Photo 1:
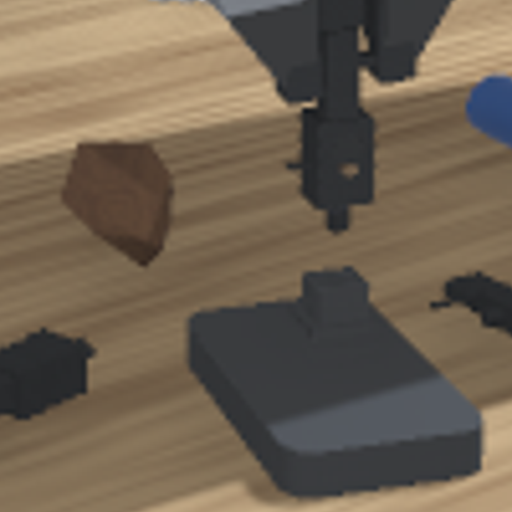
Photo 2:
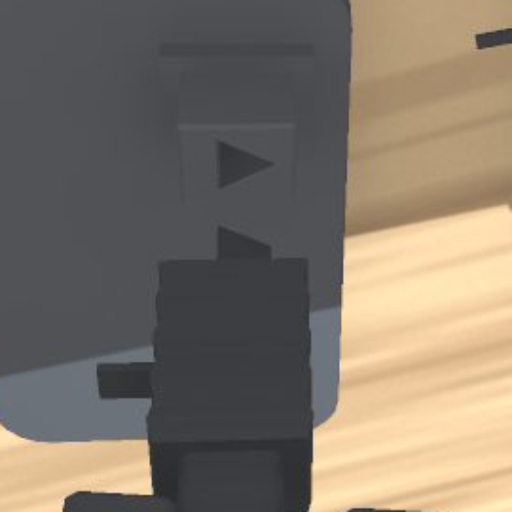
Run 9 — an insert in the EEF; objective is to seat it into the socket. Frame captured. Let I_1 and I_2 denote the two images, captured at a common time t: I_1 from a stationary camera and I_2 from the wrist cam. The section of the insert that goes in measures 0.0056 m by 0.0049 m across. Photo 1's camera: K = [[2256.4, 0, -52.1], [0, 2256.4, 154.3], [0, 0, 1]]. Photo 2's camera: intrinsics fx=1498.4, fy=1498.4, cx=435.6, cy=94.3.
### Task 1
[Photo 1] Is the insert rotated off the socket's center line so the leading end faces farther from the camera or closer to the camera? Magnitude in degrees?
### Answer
0°
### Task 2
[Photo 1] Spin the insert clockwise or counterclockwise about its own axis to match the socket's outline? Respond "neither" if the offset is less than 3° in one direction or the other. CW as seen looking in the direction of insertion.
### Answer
neither
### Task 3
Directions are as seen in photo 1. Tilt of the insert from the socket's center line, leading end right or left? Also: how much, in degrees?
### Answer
0°
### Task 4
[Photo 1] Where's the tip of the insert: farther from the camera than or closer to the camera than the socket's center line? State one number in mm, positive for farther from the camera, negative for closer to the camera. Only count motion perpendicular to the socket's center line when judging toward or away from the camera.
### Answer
0.0
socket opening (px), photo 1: (336, 277)
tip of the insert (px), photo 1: (336, 229)
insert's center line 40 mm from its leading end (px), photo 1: (338, 51)
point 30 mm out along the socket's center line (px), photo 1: (337, 146)
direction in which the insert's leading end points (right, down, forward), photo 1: [0.05, 0.94, 0.33]
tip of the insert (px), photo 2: (236, 245)
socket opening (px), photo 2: (237, 166)
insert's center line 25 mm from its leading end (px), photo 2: (231, 466)
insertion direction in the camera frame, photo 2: [-0.09, -0.63, 0.77]
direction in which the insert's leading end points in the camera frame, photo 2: [-0.09, -0.63, 0.77]
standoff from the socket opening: 11.1 mm
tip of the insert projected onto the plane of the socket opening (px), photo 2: (237, 166)
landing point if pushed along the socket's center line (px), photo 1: (336, 277)
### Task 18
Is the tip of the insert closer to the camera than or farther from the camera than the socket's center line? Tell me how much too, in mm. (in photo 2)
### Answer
0.0 mm
